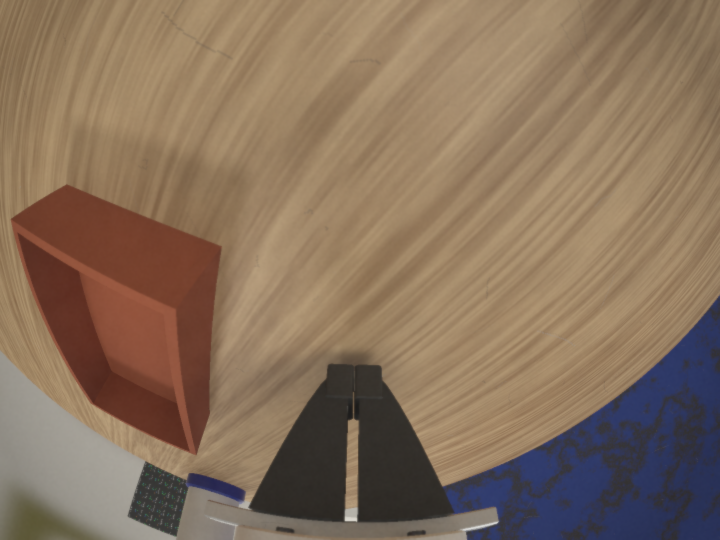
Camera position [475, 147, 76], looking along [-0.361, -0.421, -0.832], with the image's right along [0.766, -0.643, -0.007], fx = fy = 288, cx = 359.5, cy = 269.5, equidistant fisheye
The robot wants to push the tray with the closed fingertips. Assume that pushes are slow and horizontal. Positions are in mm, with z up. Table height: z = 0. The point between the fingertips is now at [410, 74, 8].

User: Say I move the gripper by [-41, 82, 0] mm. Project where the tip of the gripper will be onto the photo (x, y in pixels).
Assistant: [142, 303]

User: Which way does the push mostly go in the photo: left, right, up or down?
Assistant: left

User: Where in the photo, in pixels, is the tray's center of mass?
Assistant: [131, 346]

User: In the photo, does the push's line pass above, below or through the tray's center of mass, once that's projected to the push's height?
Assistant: Above it

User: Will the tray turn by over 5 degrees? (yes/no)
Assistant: yes

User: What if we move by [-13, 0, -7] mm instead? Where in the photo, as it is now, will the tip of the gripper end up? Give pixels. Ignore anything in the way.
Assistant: [331, 376]

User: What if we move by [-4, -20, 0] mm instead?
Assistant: [377, 400]
